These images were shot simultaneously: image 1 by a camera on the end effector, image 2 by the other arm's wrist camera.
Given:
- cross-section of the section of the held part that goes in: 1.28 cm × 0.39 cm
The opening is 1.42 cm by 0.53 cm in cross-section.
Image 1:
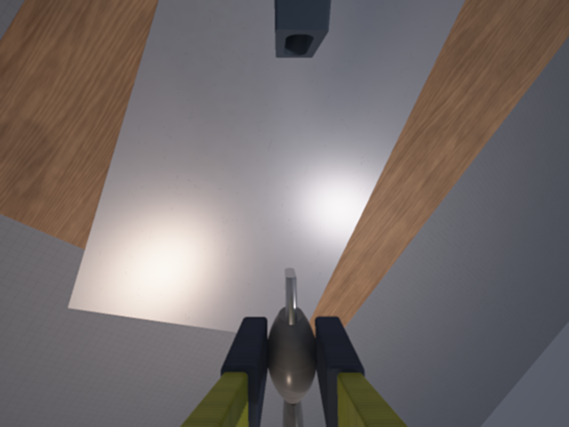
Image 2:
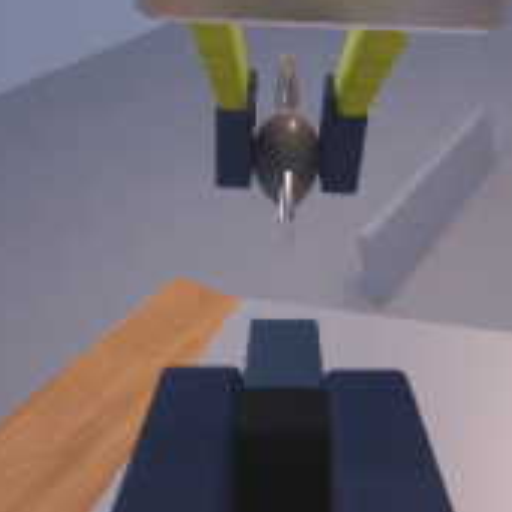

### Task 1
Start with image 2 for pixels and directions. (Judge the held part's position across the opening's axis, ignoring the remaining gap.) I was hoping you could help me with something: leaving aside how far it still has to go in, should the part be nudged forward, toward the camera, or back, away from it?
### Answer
forward

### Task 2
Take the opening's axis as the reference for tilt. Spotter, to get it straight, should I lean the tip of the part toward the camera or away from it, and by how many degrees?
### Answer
Toward the camera, 28°

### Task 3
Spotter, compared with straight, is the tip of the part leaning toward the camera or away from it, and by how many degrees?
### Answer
Away from the camera, 28°

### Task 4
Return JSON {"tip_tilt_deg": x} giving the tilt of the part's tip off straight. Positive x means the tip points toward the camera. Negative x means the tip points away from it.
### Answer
{"tip_tilt_deg": -28}
